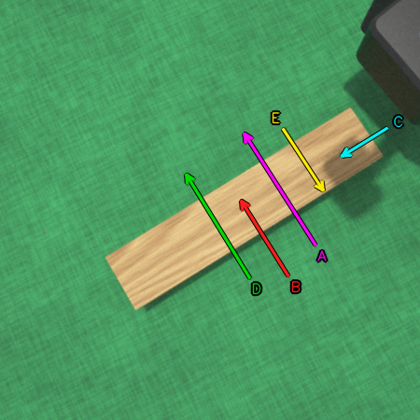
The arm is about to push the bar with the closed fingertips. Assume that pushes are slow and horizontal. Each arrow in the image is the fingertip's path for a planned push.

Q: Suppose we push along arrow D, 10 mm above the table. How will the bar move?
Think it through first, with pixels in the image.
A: The push goes from [249, 277] to [186, 174].
In the image, it goes mostly up.
The center of mass is at [246, 208].
The push's line passes left of the center of mass.
Pushing up, left of the center of mass, turns it clockwise.
Answer: It slides, and turns clockwise by about 40° (seen from above).
